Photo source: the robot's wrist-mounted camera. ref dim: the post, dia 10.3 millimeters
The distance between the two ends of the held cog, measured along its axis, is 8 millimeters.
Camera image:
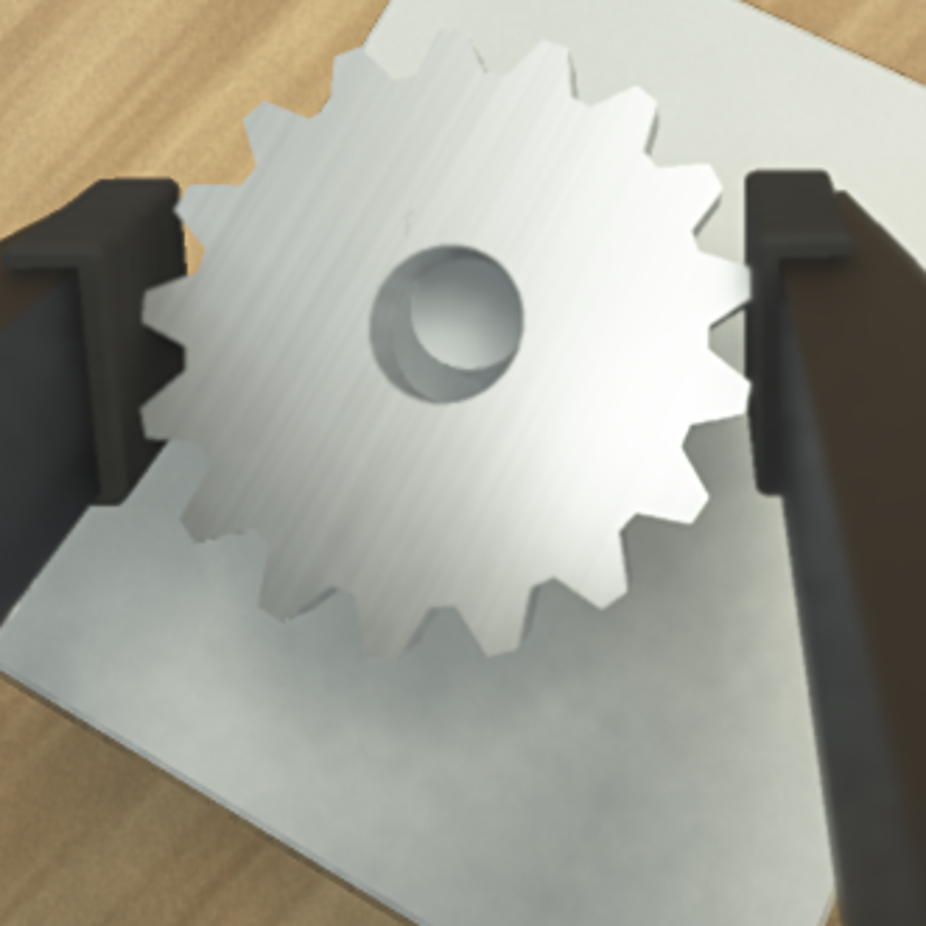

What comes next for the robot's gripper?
Tilt the held cog's tail end 3 degrees toward the top of the picture, pivoting on its leading end. Shift the held cog 2.8 mm toward the top of the picture. Then slide it straight on.
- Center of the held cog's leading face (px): [464, 331]
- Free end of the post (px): [473, 304]
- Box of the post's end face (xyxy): [411, 242, 535, 368]
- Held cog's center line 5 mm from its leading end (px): [454, 326]
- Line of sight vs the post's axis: 12 degrees
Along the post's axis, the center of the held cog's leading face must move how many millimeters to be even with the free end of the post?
Unclear from nearly end-on: about 0 to 11 mm. A side view would help.
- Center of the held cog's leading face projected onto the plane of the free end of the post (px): [473, 339]
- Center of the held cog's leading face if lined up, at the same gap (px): [464, 295]
